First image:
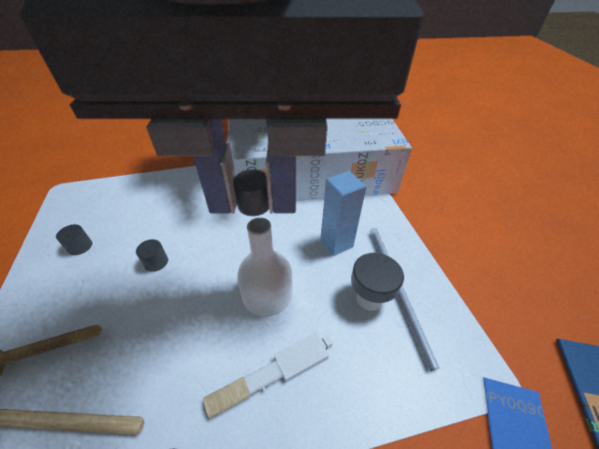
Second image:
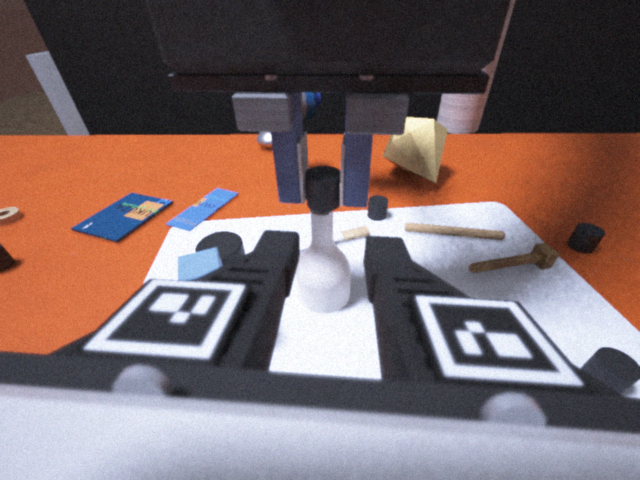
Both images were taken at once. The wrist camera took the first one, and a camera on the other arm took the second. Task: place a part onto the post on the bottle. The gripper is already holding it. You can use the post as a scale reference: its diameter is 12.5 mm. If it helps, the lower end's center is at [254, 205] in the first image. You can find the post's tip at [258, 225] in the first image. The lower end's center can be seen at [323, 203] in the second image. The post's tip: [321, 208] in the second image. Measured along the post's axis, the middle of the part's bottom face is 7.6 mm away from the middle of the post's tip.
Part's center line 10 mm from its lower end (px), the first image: [252, 189]
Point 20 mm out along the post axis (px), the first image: [255, 195]
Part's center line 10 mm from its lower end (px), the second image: [323, 185]
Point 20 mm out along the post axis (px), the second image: [320, 173]
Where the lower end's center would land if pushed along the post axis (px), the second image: [324, 216]
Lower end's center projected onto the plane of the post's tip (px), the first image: [255, 215]
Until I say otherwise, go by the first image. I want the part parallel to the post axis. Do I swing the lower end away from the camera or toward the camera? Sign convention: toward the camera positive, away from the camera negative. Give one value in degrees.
0
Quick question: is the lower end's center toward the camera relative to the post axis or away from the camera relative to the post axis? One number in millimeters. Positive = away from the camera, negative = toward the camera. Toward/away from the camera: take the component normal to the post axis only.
+7
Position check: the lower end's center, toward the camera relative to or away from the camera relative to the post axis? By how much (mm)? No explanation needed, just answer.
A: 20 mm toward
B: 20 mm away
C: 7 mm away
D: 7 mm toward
C
